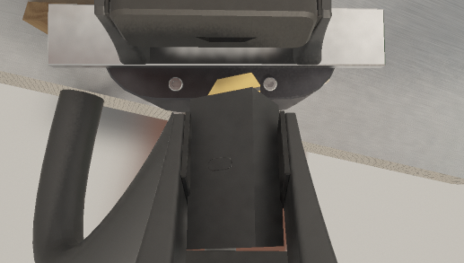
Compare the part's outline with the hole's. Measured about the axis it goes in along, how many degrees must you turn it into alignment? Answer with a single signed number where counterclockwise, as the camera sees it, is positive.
-29 degrees

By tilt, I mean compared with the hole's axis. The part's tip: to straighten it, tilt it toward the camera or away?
Toward, by 4°.

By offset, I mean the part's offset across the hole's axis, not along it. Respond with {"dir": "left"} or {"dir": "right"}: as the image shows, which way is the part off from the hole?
{"dir": "right"}

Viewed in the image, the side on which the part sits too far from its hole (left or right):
Right

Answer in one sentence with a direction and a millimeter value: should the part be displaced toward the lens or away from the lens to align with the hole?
It should be displaced 4.5 mm away from the lens.
